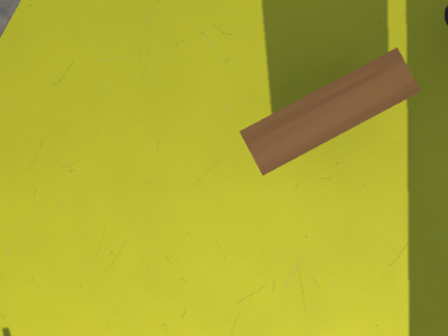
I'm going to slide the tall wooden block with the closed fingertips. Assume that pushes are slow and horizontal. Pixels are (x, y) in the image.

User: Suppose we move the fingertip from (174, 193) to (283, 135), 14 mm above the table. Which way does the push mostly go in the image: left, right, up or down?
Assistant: right

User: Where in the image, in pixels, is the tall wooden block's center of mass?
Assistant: (330, 110)

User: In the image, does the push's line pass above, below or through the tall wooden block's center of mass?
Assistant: Through it

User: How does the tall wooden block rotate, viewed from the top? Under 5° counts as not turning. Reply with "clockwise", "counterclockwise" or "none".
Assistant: none
